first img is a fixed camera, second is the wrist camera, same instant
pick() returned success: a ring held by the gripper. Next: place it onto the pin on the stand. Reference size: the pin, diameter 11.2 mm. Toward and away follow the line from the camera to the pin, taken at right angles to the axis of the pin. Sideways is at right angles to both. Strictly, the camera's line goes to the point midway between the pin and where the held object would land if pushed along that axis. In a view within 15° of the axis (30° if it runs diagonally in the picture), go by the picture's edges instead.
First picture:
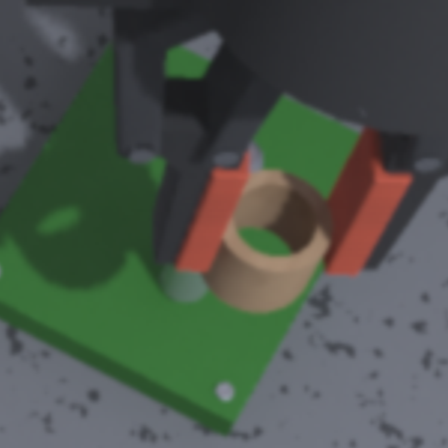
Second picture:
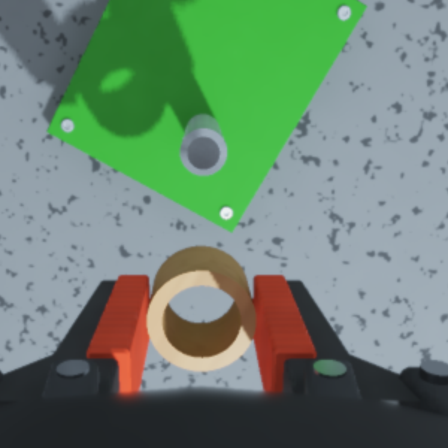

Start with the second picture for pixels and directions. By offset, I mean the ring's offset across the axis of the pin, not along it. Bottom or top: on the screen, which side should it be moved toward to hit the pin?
top
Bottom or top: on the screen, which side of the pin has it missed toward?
bottom
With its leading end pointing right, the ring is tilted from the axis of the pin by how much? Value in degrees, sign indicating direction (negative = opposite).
-0.8
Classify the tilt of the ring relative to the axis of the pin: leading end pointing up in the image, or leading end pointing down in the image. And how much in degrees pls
0.8° up
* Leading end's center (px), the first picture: (253, 262)
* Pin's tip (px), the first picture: (238, 153)
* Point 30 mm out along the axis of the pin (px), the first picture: (273, 71)
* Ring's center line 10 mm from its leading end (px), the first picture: (265, 238)
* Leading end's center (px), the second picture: (200, 291)
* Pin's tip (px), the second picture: (203, 153)
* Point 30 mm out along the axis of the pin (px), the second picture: (204, 174)
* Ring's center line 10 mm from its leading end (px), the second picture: (201, 308)
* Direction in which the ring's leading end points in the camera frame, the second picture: [-0.01, -0.28, 0.96]
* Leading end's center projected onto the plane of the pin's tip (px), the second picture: (200, 278)
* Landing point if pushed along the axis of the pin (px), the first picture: (243, 283)
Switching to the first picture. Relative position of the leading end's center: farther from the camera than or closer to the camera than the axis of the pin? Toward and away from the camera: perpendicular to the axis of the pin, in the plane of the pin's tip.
Closer
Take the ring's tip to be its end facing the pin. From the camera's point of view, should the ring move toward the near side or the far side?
Toward the far side.
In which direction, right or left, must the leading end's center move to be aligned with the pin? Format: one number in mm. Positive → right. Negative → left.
-11.8
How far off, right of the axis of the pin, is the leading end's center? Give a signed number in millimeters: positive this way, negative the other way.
11.8
